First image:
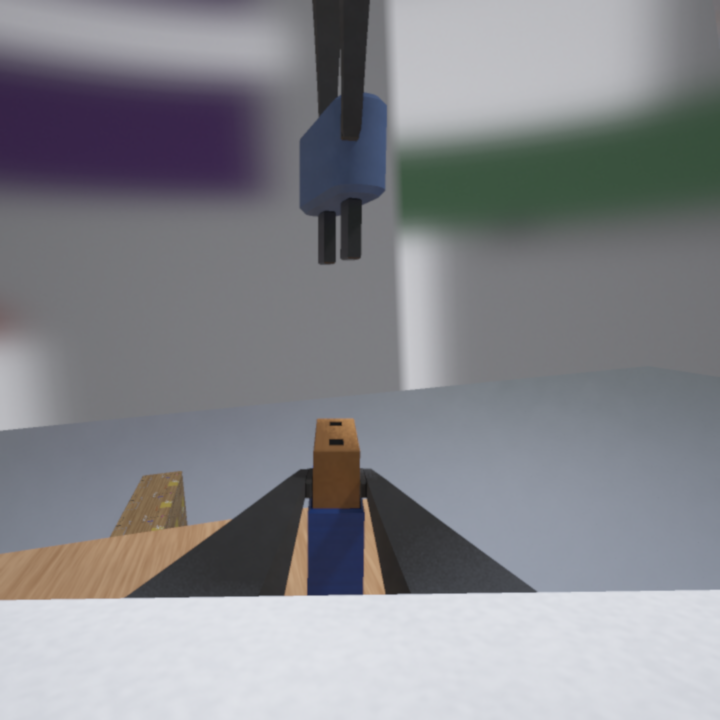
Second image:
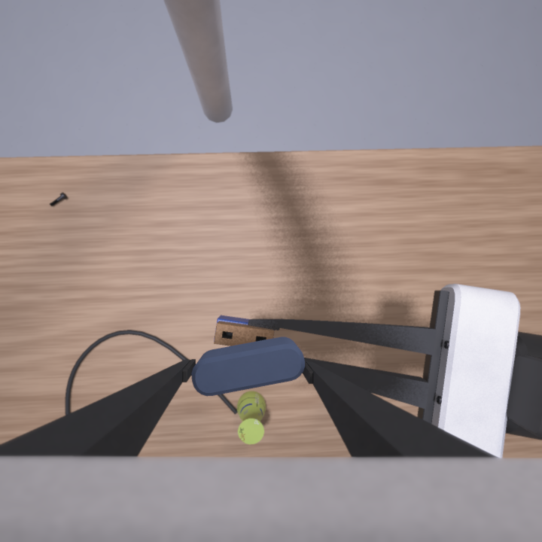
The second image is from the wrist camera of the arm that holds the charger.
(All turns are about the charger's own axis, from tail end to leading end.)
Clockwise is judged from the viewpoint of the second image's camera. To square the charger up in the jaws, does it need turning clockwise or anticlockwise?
Clockwise
